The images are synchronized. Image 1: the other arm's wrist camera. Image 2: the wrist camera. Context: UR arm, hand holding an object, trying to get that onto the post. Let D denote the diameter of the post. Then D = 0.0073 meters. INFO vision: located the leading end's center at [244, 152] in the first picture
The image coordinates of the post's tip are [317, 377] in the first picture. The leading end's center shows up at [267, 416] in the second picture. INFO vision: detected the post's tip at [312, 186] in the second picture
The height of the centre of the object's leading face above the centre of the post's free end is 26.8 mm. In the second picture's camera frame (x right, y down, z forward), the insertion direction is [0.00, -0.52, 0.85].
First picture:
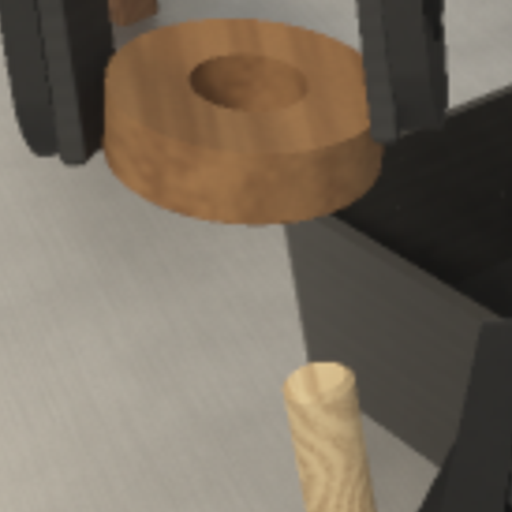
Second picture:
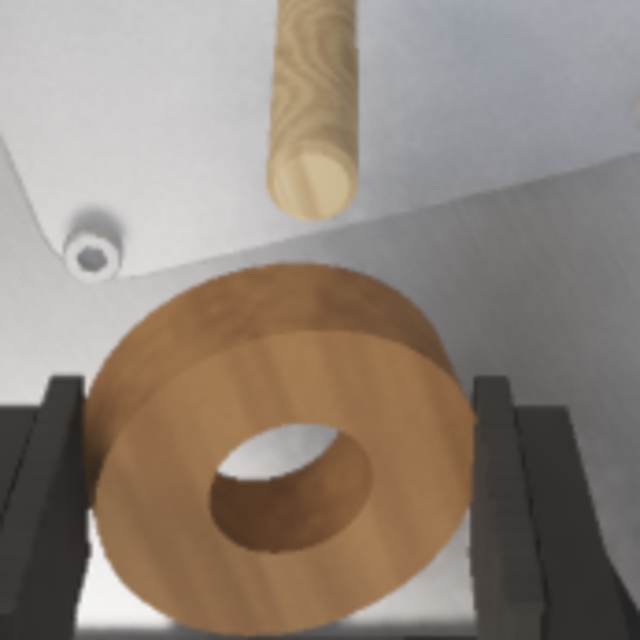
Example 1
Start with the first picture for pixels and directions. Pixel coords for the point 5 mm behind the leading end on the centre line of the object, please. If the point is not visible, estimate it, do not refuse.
[247, 106]
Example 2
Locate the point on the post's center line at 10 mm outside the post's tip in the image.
[302, 292]
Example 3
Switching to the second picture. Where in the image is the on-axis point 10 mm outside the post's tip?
[310, 255]
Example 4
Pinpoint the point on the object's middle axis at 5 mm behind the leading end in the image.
[283, 464]
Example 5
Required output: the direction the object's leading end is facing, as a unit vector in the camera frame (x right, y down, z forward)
[-0.23, -0.56, 0.80]
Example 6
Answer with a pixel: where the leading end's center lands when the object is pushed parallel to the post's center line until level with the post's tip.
[278, 210]
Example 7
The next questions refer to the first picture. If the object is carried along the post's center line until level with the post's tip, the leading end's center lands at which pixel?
[288, 390]
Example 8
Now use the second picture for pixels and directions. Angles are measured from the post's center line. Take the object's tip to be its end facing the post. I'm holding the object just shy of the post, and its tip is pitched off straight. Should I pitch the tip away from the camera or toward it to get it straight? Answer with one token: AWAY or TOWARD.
AWAY
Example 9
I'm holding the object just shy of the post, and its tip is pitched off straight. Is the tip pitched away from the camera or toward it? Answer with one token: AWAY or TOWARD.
TOWARD
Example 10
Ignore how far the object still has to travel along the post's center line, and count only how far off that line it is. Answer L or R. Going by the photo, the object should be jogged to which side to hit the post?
R
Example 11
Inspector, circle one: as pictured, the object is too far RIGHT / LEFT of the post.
Left
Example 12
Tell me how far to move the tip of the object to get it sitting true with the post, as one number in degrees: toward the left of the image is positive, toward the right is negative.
-14°
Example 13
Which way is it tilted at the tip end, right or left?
left
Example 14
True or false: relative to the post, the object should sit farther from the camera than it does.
False
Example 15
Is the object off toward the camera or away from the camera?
away from the camera
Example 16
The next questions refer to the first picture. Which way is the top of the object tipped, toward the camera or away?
toward
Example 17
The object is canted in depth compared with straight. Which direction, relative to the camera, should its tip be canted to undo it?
Toward the camera
